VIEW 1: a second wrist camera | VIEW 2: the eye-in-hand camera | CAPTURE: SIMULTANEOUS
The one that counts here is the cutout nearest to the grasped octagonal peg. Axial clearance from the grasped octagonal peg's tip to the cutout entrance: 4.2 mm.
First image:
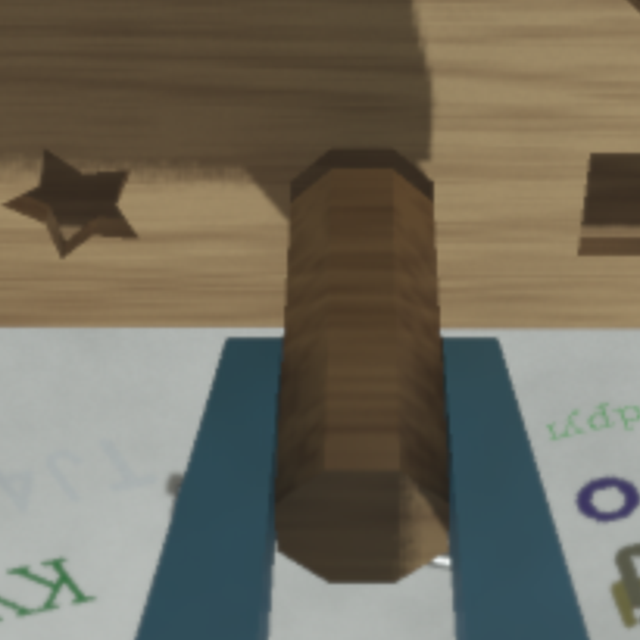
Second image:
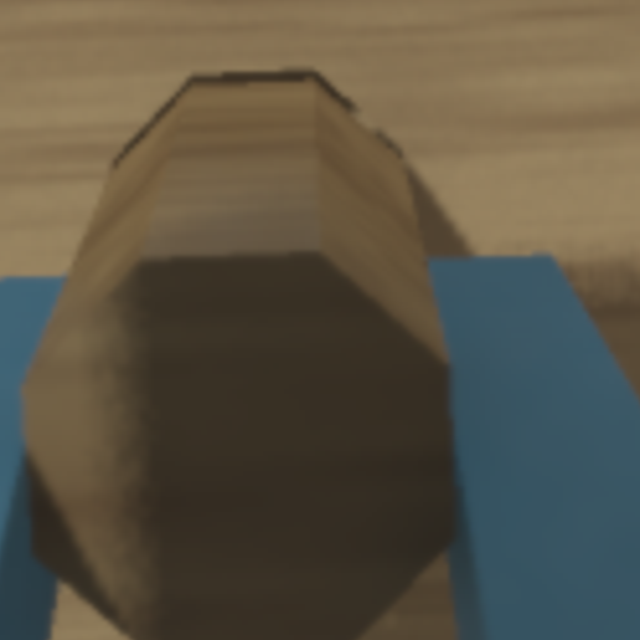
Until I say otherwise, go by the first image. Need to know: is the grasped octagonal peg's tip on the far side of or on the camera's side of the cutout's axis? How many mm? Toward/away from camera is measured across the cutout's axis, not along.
0.0 mm
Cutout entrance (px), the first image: (362, 205)
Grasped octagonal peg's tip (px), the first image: (362, 226)
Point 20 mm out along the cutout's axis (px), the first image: (361, 308)
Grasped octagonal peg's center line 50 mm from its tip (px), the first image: (362, 527)
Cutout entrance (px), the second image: (260, 214)
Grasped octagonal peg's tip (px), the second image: (259, 227)
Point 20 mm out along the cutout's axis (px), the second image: (255, 283)
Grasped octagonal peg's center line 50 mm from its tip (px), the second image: (240, 461)
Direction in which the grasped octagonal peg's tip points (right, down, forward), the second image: [-0.01, -0.15, 0.99]
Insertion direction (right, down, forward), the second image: [-0.01, -0.15, 0.99]
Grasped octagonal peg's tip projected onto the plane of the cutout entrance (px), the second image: (260, 214)
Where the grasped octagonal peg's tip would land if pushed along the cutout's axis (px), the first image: (362, 205)

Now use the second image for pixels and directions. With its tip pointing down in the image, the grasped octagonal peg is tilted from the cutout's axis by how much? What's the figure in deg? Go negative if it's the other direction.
0
